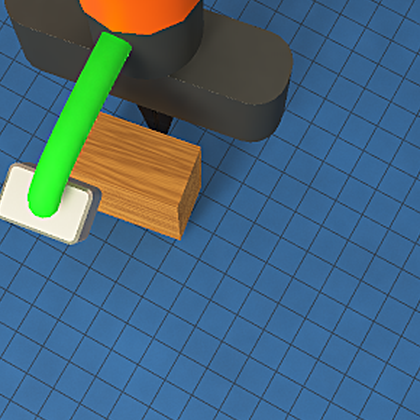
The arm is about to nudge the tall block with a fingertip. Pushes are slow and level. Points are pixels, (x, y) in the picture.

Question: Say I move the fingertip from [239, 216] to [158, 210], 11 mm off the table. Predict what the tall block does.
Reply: It slides, and turns clockwise by about 10° (seen from above).
